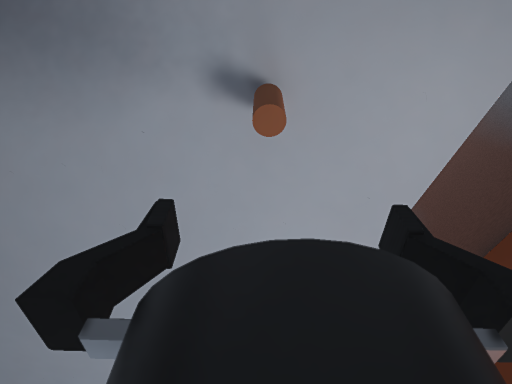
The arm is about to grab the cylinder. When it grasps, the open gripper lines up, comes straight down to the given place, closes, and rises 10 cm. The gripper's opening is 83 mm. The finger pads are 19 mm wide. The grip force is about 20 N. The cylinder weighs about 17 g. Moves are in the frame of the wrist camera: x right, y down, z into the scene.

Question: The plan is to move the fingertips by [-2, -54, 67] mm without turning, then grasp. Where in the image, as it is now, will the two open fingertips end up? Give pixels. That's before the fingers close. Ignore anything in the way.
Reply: [202, 124] and [335, 127]

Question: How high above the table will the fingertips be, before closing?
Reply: 56 mm

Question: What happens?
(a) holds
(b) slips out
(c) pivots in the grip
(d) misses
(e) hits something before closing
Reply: d
